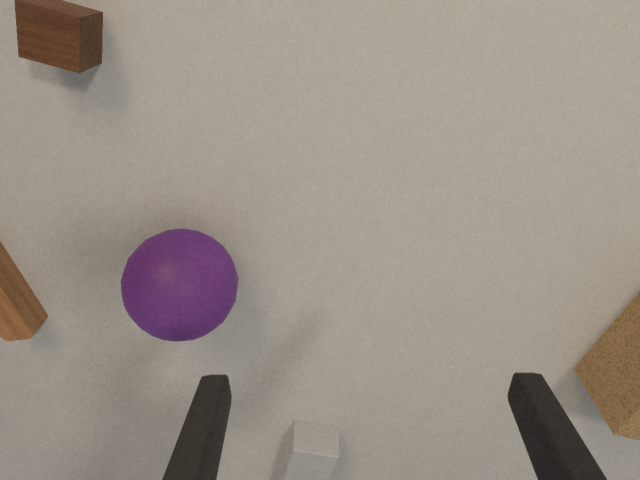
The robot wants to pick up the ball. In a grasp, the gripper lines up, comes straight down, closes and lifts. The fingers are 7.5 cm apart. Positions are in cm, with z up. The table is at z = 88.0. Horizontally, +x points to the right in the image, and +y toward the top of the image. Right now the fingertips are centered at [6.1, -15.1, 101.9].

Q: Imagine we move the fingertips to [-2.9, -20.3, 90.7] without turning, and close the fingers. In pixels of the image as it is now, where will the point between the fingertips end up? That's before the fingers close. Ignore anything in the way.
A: [179, 284]

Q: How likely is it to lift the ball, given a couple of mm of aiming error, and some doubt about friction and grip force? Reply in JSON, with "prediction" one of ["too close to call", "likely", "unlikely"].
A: {"prediction": "likely"}
